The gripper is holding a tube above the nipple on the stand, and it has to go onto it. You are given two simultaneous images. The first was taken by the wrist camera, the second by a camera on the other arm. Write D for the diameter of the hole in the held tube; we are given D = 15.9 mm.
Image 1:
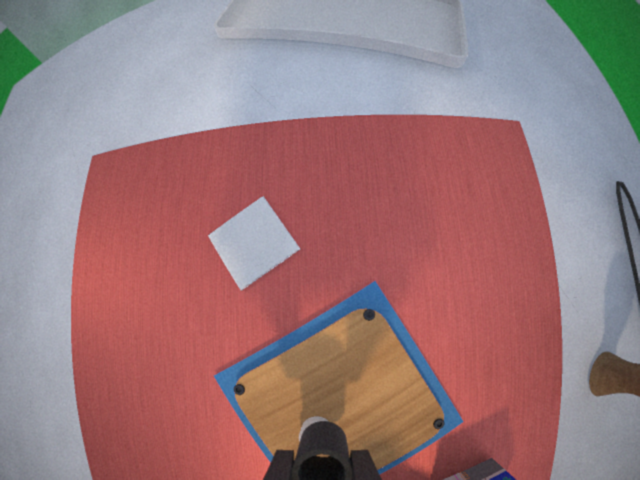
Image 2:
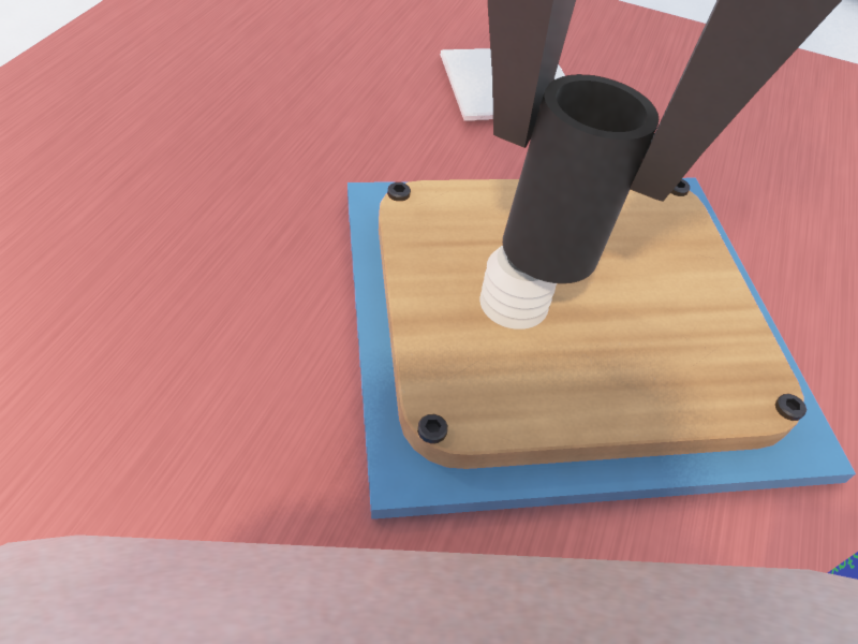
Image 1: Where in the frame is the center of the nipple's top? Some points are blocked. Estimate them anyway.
(315, 441)
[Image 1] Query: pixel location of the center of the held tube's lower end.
(323, 441)
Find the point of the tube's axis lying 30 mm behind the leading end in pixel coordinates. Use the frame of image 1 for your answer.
(322, 470)
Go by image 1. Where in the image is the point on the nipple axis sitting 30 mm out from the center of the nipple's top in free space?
(308, 473)
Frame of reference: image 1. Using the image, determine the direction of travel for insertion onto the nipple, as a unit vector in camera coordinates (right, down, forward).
[0.05, 0.23, 0.97]
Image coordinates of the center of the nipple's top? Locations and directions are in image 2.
(525, 259)
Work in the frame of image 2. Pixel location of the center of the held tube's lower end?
(549, 250)
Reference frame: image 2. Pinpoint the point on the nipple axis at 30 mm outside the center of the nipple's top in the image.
(557, 141)
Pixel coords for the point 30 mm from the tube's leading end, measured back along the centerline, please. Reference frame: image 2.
(595, 123)
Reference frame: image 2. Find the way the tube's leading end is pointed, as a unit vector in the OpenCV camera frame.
[-0.13, 0.66, 0.74]
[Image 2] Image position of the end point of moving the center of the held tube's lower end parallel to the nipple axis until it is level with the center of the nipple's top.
(546, 261)
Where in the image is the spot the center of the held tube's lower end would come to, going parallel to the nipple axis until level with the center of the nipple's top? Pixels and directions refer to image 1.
(324, 438)
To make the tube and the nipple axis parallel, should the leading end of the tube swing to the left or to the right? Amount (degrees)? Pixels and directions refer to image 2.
right, 2°
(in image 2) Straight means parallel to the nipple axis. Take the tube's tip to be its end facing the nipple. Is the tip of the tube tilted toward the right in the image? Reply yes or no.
no
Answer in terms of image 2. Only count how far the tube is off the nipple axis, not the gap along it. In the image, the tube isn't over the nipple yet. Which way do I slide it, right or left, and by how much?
Left, 4.2 mm
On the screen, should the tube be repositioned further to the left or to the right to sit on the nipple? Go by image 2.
It should be repositioned further to the left.
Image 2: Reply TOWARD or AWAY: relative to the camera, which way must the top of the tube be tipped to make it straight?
TOWARD
